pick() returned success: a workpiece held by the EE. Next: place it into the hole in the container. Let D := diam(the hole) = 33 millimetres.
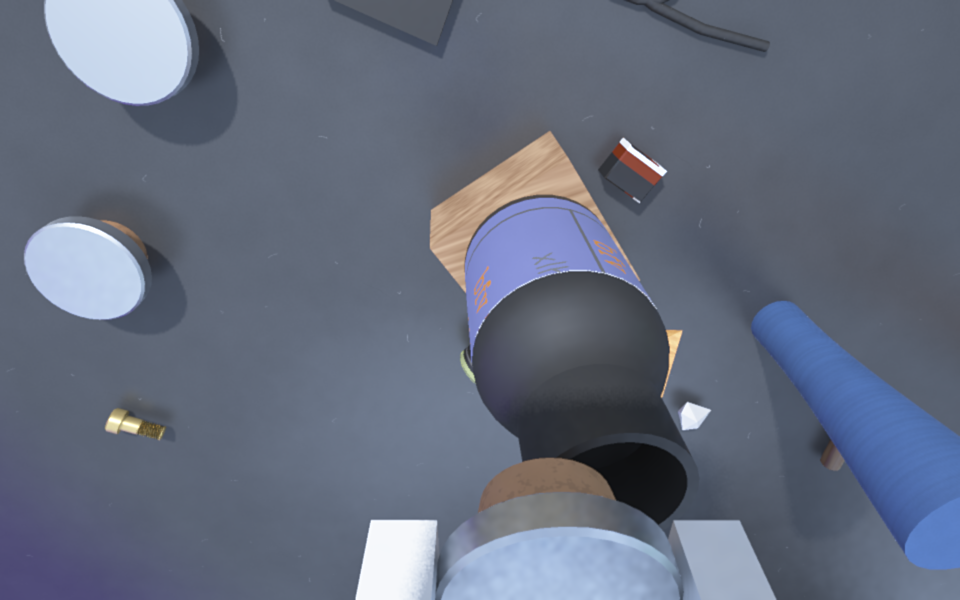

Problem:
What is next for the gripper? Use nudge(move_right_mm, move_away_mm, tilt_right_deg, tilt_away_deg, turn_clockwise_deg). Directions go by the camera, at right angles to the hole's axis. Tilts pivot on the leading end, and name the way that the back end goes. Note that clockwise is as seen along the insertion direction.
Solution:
nudge(14.9, 5.6, 3, 1, 0)
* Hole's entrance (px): (614, 495)
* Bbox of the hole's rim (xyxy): [541, 442, 687, 542]
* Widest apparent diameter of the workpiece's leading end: 132 px
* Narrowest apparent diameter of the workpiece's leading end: 86 px
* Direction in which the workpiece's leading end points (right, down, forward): [0.00, -0.52, 0.85]
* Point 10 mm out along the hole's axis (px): (627, 534)
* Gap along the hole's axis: 2.6 mm
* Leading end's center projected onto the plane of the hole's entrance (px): (543, 494)
